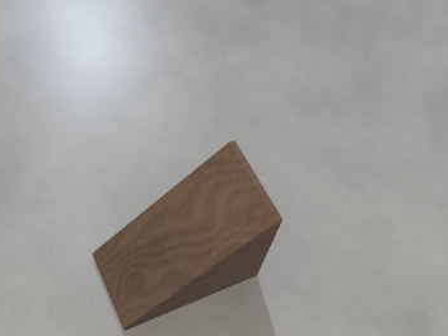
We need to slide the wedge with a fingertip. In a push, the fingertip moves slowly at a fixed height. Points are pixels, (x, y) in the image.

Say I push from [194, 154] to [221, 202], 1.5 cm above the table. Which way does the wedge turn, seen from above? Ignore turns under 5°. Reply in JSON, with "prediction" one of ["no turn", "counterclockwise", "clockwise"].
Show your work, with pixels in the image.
In the image, it goes mostly down.
The center of mass is at [196, 240].
The push's line passes right of the center of mass.
Pushing down, right of the center of mass, turns it clockwise.
Answer: {"prediction": "clockwise"}
